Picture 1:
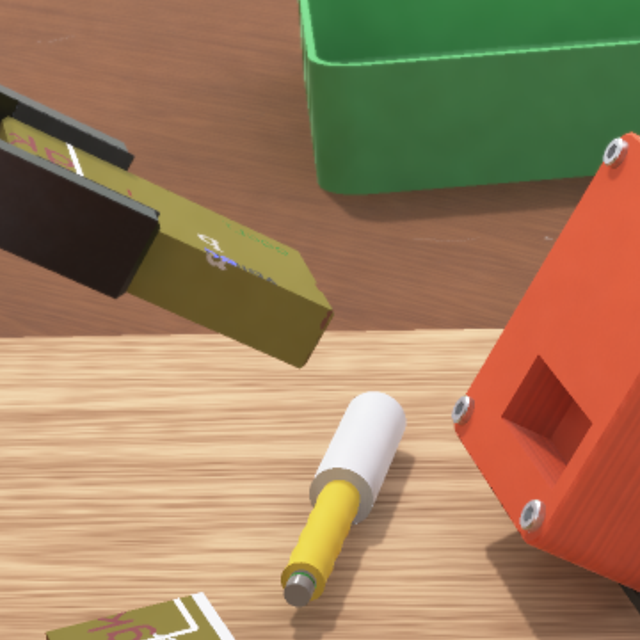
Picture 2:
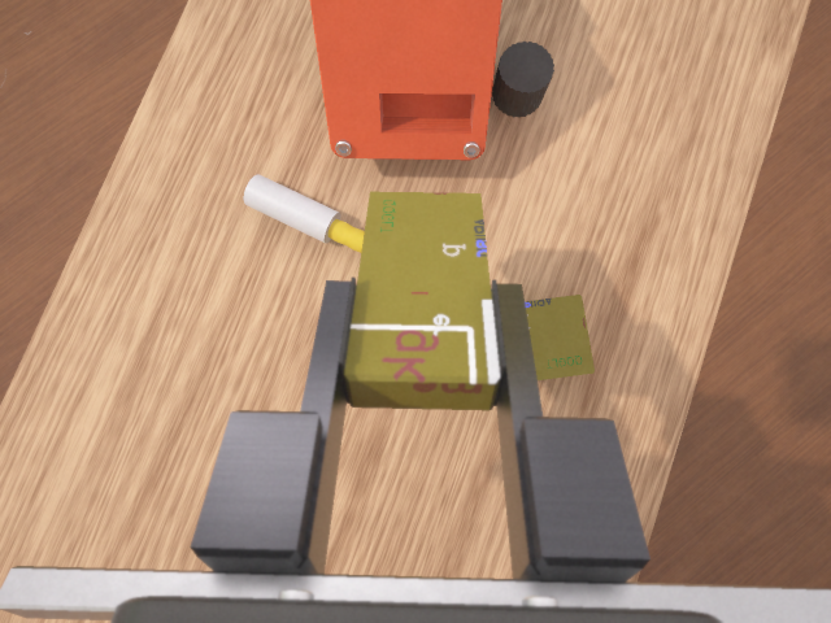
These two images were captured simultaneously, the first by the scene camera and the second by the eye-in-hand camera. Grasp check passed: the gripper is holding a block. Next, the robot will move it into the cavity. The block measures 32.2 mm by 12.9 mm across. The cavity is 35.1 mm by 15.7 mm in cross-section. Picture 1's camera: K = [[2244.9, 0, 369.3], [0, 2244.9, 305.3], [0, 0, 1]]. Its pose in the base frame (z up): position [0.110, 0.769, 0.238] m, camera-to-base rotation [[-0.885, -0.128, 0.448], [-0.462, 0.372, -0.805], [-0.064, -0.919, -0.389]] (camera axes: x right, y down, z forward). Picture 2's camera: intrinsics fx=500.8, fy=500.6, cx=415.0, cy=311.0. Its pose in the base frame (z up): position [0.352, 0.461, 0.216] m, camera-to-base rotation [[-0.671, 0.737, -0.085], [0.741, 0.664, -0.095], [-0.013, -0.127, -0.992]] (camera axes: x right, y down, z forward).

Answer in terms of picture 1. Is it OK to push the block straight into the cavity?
Yes. It's lined up and straight, so slide it straight in.
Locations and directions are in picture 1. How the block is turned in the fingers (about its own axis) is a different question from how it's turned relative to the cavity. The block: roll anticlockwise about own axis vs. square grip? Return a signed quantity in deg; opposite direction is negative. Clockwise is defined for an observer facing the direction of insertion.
0.0
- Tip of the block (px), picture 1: (303, 310)
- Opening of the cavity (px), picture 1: (545, 420)
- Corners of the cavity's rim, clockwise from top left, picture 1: (538, 353), (592, 423), (551, 490), (500, 417)
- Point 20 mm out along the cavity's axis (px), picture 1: (463, 382)
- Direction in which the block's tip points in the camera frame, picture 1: [0.84, 0.39, 0.37]
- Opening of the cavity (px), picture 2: (426, 114)
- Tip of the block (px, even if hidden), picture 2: (425, 208)
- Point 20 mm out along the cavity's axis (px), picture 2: (426, 142)
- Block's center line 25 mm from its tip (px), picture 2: (424, 265)
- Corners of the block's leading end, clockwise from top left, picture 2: (373, 192), (477, 194), (473, 223), (375, 222)
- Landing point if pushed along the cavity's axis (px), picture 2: (426, 114)
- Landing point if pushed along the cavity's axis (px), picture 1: (545, 420)
